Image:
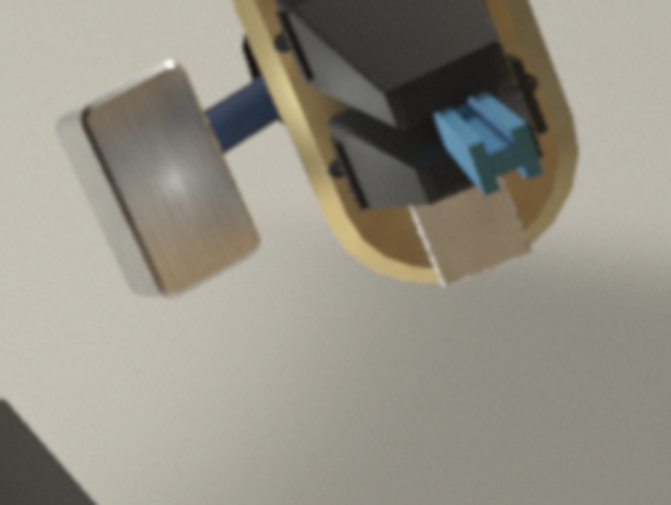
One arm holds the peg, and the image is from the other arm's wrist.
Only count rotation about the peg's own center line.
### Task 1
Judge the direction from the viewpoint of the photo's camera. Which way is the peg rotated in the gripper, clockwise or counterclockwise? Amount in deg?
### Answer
clockwise, 2°
